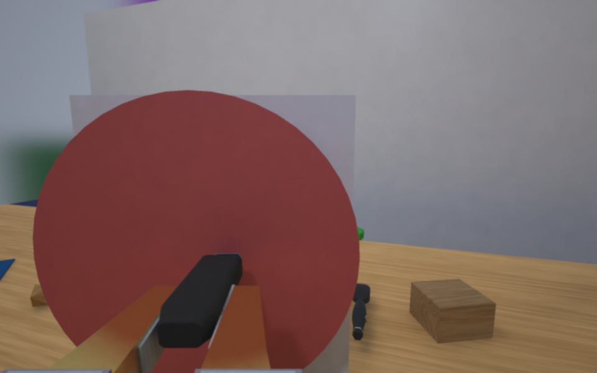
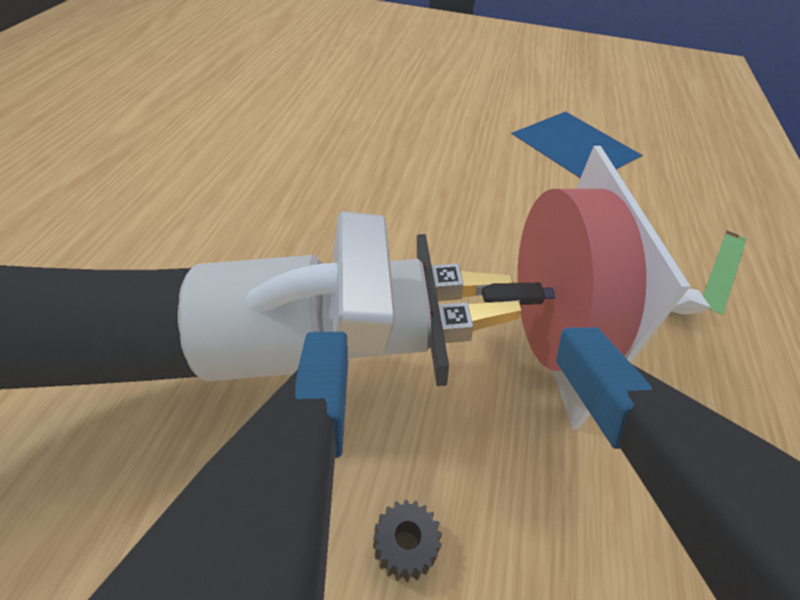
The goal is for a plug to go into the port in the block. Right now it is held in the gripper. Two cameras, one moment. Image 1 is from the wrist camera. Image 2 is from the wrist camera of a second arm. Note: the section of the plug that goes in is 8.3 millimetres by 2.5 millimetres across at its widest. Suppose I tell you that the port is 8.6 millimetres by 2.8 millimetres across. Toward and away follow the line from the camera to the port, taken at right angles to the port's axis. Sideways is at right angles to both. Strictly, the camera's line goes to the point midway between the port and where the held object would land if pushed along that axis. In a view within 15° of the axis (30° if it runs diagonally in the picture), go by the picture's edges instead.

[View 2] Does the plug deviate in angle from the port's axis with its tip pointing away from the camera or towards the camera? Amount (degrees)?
0°

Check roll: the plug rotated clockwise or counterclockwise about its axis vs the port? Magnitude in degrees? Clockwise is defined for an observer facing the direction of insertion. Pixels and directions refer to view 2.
0°
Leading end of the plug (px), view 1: (227,258)
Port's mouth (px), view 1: (227,258)
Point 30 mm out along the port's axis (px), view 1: (198,306)
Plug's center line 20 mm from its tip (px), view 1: (210,285)
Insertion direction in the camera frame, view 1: [0.00, -0.15, 0.99]
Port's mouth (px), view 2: (553,293)
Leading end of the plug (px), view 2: (552,293)
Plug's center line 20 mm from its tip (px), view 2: (519,293)
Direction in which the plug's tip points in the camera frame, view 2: [0.99, -0.02, 0.11]
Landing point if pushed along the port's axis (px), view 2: (553,293)
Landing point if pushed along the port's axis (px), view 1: (227,258)
